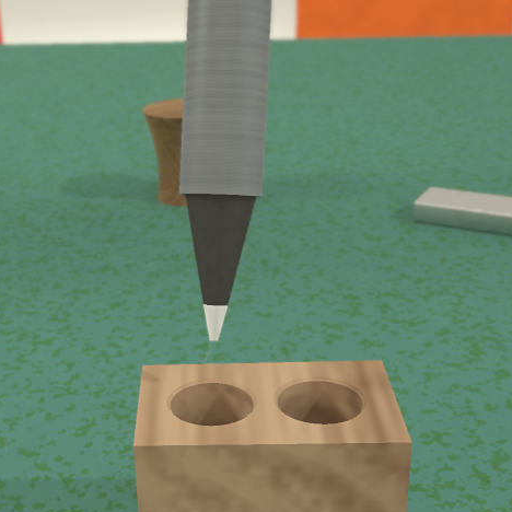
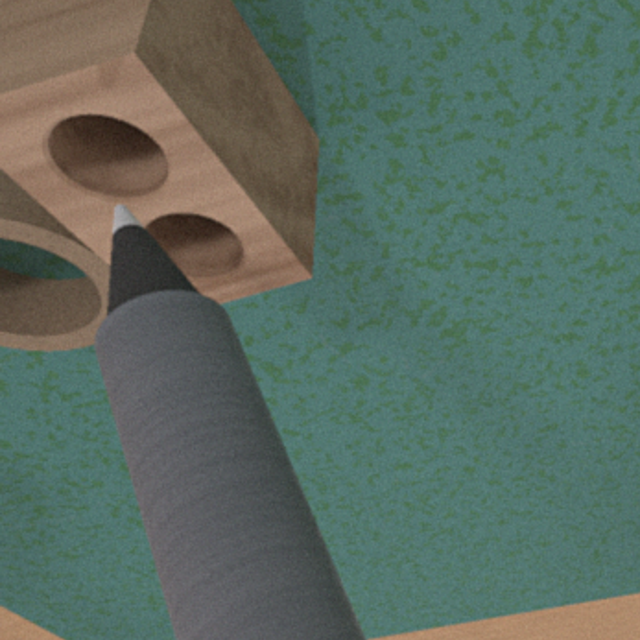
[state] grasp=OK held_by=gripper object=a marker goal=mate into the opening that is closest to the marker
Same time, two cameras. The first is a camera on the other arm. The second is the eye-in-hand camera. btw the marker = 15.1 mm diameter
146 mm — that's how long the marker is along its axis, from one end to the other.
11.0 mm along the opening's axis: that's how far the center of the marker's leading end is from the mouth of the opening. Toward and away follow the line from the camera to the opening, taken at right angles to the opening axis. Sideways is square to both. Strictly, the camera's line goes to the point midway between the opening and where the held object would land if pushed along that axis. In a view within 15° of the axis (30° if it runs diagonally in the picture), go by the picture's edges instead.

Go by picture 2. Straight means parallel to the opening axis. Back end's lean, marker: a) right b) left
a
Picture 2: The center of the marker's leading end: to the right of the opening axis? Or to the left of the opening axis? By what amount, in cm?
0.3 cm right
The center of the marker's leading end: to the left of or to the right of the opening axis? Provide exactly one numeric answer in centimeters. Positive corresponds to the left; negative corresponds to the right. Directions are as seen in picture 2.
-0.3
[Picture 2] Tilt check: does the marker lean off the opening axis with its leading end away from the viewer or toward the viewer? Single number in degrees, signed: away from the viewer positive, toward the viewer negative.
12.8
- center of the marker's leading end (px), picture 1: [213, 340]
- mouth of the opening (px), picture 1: [211, 401]
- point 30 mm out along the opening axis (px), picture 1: [207, 252]
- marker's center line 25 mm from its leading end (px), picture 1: [220, 204]
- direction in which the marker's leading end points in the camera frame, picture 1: [-0.04, 1.00, 0.08]
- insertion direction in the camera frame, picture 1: [0.07, 0.91, 0.42]
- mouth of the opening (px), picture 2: [109, 160]
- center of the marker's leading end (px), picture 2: [121, 208]
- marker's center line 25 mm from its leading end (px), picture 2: [163, 328]
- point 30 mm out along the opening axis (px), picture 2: [64, 315]
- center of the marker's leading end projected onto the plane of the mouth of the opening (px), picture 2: [134, 158]
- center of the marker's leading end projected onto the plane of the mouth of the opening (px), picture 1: [215, 391]
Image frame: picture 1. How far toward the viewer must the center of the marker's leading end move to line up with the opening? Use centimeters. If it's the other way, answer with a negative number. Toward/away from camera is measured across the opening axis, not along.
0.3
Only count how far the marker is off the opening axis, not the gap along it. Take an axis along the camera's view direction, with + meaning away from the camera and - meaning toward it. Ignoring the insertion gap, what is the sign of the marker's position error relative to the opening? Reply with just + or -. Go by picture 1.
+
